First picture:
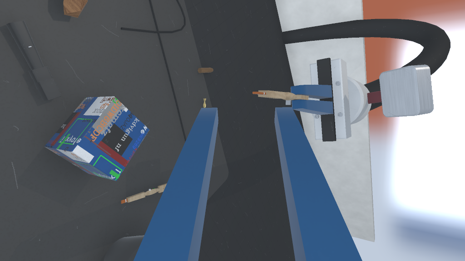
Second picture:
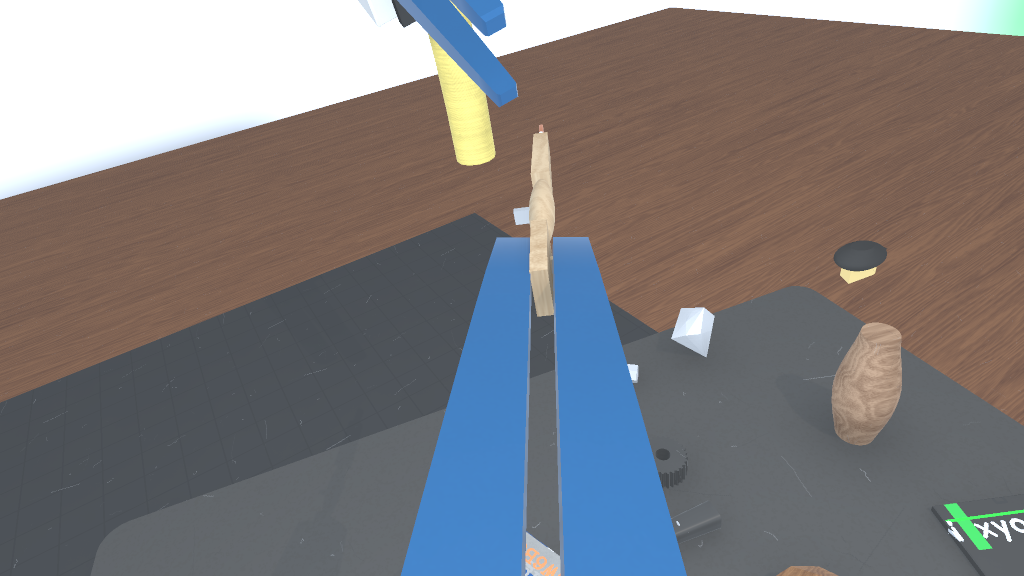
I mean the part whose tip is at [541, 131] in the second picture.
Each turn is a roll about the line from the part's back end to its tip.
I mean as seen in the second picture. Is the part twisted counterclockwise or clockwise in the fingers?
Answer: Counterclockwise
